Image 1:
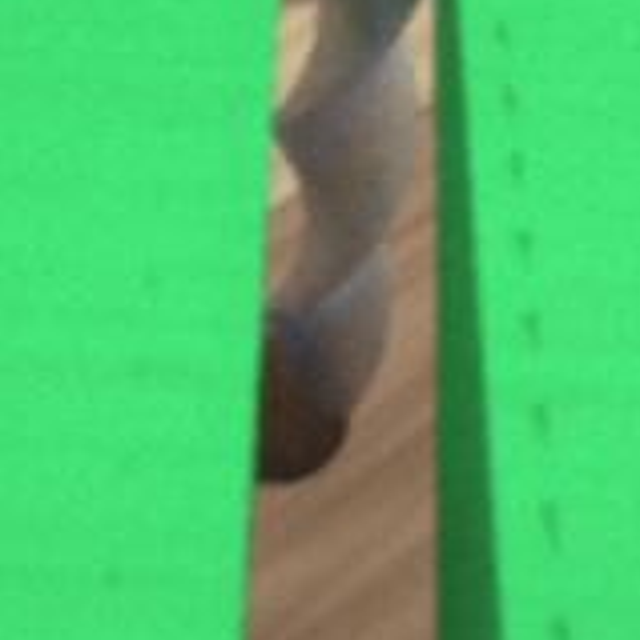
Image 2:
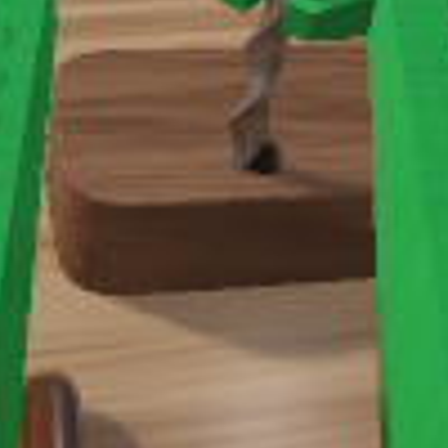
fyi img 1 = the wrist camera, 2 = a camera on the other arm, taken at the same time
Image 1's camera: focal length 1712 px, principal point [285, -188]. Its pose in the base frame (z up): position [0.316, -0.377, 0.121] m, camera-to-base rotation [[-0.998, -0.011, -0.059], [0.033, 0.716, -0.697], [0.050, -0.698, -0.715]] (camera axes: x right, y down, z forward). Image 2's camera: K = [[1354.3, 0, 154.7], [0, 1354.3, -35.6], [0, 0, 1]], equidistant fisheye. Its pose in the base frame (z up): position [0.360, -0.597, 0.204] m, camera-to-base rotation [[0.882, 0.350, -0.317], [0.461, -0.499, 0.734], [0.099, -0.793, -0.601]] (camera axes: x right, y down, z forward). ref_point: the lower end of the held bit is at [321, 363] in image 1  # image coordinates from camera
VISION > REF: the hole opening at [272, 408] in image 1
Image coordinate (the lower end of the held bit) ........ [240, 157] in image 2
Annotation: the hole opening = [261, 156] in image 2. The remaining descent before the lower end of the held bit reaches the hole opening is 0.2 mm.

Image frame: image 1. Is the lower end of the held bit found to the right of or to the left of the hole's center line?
Right
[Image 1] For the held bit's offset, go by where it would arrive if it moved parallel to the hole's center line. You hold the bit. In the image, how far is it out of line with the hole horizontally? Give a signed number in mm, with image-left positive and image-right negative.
-2.6 mm
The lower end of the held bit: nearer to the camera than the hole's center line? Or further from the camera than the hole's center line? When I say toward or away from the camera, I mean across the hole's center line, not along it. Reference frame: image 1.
Further
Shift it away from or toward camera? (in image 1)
Toward
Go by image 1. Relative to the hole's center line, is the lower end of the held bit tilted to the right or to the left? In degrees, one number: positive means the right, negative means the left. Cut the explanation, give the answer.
1.3
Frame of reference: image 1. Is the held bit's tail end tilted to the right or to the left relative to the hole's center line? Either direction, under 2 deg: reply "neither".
neither
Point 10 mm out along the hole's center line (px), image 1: [280, 325]
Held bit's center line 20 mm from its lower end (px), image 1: [338, 181]
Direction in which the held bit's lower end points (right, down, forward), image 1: [-0.03, 0.70, 0.72]
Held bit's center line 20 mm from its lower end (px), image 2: [259, 79]
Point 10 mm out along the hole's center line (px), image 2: [269, 118]
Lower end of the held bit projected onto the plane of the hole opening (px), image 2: [240, 158]
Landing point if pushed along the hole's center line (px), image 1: [321, 365]
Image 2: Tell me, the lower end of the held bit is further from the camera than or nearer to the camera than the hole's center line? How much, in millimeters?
1.7 mm nearer
